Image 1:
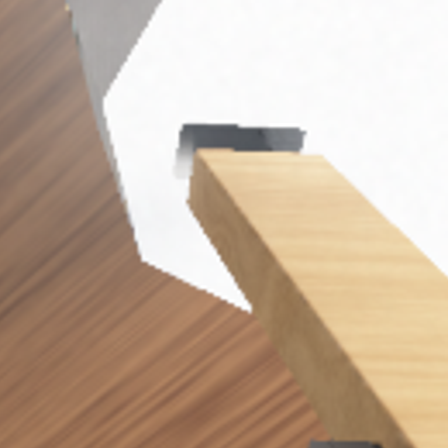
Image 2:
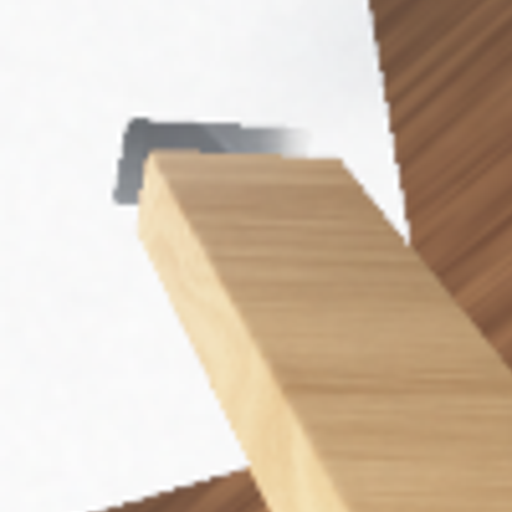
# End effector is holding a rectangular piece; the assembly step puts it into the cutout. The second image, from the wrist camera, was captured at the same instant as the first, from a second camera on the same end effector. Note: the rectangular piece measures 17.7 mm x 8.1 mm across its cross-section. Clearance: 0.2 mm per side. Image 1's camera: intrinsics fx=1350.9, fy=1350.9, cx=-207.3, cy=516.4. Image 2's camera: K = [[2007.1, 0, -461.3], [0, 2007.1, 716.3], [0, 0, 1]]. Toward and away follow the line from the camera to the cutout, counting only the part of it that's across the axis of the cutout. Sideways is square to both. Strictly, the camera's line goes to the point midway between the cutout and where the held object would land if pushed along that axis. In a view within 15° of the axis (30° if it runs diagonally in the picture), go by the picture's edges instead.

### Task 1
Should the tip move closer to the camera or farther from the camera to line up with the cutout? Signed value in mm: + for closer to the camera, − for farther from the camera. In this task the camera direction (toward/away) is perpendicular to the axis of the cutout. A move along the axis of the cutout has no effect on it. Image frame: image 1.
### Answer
-0.1
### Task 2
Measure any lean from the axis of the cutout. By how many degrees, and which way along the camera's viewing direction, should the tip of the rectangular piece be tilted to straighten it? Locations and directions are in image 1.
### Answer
4° toward the camera
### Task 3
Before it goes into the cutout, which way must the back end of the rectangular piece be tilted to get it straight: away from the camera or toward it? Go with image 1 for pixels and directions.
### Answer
The back end must be tilted 4° away from the camera.
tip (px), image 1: (254, 180)
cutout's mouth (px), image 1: (238, 153)
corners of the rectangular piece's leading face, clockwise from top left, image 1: (194, 149), (324, 153), (312, 211), (185, 207)
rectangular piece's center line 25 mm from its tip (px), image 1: (299, 236)
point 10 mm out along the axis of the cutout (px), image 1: (251, 178)
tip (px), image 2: (237, 196)
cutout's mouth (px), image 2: (211, 166)
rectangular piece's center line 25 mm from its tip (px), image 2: (300, 295)
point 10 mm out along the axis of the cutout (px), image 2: (234, 191)
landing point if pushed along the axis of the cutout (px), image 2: (210, 168)
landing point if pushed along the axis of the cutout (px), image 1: (238, 152)
